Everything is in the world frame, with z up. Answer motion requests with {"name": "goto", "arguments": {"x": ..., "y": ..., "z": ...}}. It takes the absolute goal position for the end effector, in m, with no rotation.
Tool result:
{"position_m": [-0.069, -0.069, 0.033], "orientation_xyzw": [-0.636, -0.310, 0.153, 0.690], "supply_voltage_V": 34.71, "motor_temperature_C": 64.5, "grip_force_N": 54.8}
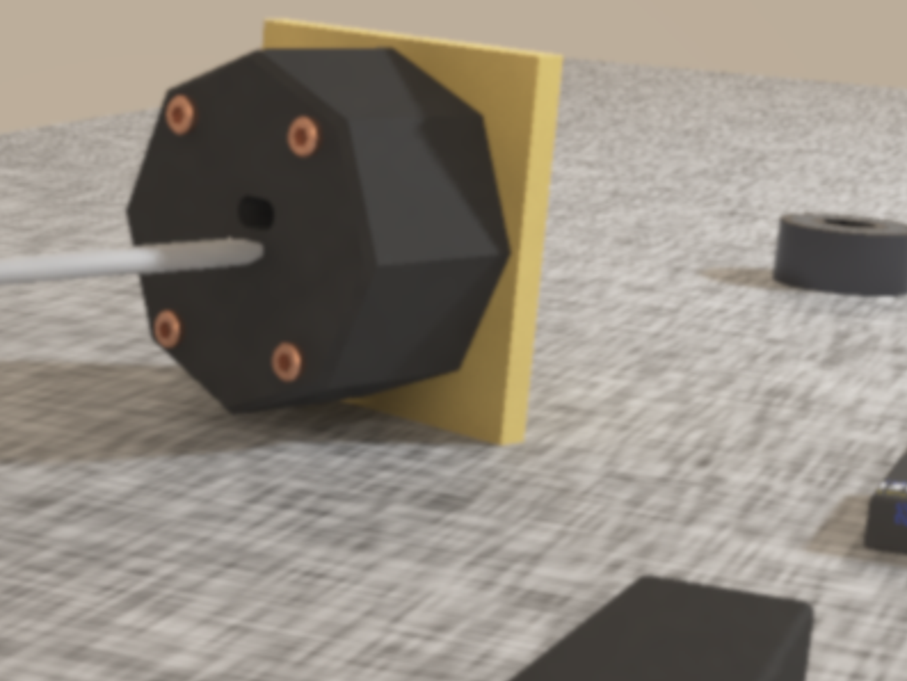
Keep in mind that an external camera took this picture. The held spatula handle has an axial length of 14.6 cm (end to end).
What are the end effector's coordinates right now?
[-0.069, -0.069, 0.033]
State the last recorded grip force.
54.8 N
